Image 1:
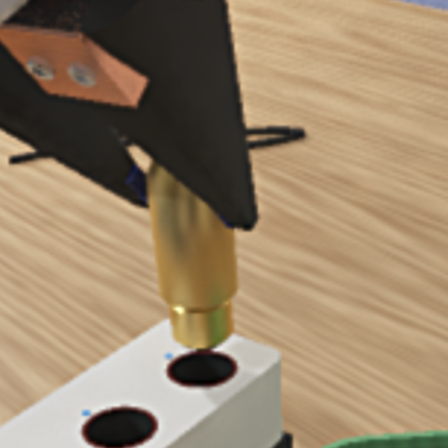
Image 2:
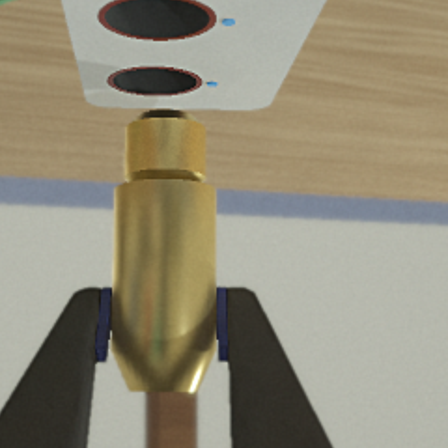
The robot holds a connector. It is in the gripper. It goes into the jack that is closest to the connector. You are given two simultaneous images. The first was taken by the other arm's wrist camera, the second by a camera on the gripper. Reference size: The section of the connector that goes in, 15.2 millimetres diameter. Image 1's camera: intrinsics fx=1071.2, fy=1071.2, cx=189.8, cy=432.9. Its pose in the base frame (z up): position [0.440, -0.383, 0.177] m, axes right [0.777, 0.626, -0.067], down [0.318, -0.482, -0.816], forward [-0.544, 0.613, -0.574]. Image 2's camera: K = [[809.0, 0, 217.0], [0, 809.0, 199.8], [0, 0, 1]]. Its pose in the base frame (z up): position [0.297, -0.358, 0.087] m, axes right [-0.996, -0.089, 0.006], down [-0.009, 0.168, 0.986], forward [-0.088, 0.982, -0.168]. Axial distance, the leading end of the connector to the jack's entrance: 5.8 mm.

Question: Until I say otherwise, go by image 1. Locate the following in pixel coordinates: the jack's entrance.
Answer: (201, 368)

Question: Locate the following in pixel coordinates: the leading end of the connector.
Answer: (203, 339)

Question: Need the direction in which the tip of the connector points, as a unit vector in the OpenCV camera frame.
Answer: [0.09, 0.80, 0.60]

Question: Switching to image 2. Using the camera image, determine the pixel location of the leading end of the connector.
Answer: (165, 118)

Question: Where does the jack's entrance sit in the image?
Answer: (155, 81)

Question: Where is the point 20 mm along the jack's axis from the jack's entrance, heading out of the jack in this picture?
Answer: (154, 188)

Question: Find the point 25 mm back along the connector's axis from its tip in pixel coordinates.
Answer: (164, 249)

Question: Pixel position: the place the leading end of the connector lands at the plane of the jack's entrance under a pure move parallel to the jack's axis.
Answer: (166, 88)

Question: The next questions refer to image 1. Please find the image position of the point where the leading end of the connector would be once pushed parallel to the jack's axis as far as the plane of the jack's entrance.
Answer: (204, 359)

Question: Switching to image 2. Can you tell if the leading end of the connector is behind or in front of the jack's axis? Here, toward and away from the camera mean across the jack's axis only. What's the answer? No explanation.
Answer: Behind

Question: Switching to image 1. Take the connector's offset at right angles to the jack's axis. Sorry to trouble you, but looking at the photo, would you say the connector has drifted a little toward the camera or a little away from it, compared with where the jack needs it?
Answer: away

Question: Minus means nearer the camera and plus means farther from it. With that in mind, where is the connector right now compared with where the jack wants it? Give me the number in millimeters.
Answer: +4.4 mm
